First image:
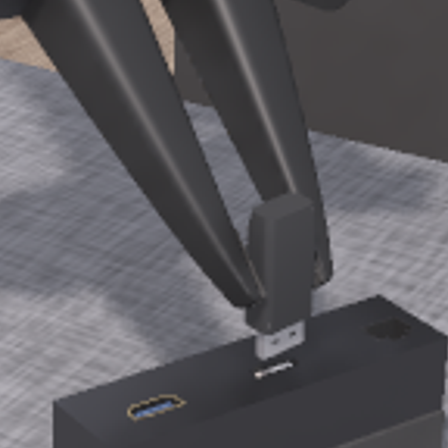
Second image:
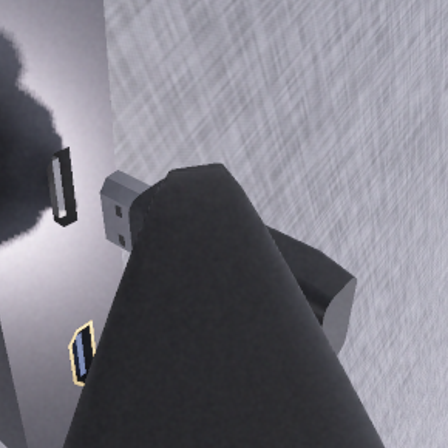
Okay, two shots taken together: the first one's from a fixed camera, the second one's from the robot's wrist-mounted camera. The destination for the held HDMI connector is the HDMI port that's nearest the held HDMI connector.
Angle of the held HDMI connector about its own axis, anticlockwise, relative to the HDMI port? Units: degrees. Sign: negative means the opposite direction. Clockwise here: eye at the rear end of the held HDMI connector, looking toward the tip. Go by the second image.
5
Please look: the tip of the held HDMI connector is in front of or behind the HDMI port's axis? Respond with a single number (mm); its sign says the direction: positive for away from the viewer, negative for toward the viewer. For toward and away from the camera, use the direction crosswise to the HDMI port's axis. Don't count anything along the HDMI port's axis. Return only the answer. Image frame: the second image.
4
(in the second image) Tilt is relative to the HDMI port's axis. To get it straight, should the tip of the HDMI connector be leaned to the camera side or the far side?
Lean it 3° to the far side.
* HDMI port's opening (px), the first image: [273, 366]
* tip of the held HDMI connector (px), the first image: [277, 347]
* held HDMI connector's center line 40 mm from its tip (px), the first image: [282, 216]
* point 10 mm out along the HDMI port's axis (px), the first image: [275, 334]
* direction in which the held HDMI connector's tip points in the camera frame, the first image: [0.07, 0.88, 0.47]
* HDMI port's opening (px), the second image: [62, 190]
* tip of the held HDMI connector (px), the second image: [111, 209]
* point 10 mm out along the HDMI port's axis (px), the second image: [101, 211]
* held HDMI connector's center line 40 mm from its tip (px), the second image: [315, 318]
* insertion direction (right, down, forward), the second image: [-0.73, -0.39, 0.56]
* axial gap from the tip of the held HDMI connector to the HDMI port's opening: 8 mm
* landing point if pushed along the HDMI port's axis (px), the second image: [79, 193]
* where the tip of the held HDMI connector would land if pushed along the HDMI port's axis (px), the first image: [275, 374]
